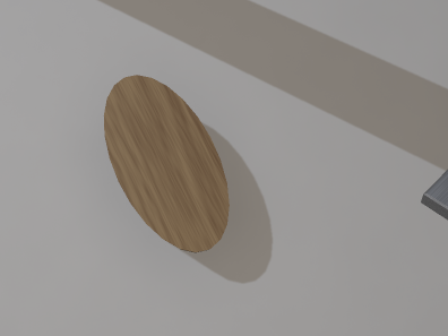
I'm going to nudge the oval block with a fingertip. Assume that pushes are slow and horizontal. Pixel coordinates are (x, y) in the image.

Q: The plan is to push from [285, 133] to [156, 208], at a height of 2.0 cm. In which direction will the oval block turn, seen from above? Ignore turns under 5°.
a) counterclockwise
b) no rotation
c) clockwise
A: c
